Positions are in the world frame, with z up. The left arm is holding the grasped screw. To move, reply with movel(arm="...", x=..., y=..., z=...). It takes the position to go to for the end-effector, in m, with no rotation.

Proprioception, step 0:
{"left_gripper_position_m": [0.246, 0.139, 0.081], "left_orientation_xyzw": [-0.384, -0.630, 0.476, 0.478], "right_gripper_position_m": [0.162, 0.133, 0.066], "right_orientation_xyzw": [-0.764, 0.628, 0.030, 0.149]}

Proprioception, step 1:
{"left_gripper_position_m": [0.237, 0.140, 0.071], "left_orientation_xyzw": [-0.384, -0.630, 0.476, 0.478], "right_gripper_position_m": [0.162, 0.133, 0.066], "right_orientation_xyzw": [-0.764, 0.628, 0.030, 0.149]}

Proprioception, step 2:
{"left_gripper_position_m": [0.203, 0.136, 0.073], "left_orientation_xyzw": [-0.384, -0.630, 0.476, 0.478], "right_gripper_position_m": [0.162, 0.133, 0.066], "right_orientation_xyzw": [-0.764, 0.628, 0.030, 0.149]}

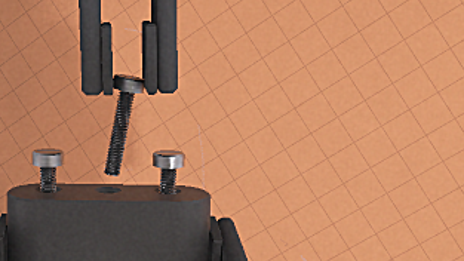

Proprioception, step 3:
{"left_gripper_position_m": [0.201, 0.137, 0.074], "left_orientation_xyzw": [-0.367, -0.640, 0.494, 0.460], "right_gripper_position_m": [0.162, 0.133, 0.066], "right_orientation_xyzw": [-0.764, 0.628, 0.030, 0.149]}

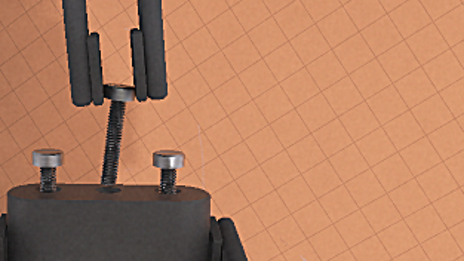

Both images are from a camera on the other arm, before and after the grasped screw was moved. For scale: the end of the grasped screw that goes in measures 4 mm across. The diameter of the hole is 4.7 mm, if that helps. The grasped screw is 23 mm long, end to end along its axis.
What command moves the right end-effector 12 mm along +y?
movel(arm="right", x=0.162, y=0.145, z=0.066)
